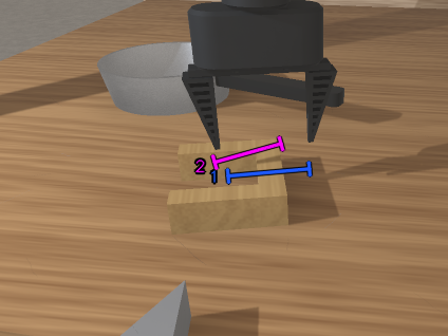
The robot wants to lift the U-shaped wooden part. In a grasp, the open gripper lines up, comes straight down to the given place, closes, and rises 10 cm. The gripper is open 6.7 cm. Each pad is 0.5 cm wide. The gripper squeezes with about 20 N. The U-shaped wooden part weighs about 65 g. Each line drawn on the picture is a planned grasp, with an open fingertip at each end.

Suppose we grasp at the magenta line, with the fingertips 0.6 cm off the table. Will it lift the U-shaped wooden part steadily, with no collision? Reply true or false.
false
